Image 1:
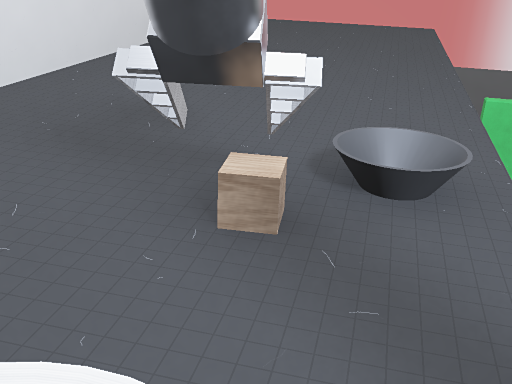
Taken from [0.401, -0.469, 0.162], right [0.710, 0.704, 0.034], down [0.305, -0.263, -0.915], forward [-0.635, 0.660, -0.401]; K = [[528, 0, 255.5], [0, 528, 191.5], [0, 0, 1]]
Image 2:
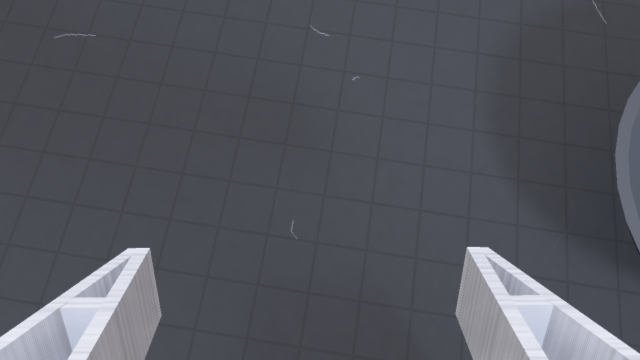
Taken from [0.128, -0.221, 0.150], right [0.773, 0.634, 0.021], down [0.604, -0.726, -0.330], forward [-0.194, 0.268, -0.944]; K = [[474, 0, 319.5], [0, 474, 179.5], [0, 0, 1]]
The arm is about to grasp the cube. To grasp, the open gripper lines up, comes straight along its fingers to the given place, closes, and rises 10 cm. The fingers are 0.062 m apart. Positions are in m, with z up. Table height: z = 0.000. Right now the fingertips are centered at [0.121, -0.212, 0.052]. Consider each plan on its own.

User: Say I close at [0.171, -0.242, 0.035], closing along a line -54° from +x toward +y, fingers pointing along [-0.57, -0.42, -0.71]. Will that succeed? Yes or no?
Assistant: Yes

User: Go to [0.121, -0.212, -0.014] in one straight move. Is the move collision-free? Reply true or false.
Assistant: false

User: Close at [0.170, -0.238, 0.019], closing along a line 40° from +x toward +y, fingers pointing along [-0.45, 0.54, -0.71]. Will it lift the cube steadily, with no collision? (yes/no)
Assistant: yes

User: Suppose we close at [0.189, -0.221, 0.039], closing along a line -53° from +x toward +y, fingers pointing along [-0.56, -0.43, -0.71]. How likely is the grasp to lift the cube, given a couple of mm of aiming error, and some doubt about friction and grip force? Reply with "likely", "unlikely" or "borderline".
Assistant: unlikely

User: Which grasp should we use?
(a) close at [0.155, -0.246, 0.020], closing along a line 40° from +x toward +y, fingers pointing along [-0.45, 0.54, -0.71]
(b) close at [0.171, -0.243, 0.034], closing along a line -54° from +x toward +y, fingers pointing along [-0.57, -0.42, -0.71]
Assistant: (b)

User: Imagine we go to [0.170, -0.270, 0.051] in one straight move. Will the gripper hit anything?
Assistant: No
